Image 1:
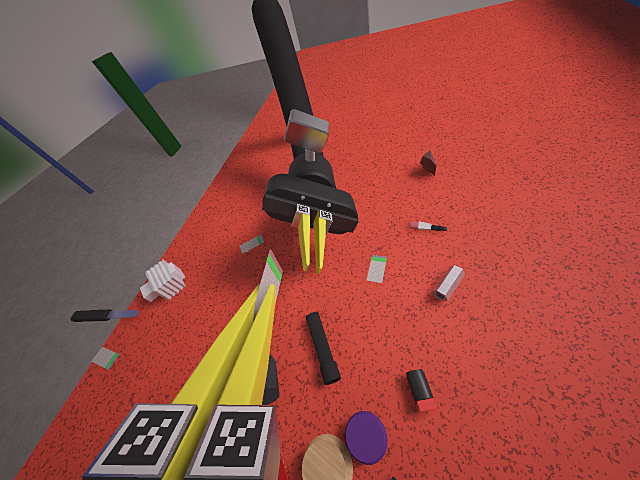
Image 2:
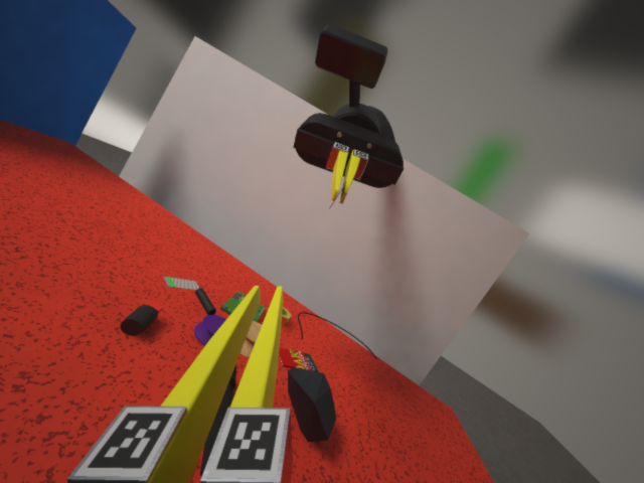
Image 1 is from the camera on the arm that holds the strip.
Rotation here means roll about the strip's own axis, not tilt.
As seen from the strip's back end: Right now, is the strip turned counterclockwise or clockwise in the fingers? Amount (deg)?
Counterclockwise, 13°
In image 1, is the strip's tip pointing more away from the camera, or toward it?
Away
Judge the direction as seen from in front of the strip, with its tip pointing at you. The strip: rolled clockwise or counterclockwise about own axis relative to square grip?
Clockwise
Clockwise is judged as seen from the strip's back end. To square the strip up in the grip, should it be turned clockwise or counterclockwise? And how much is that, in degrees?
Clockwise, 13°
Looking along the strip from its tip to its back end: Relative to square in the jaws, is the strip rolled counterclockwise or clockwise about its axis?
Clockwise
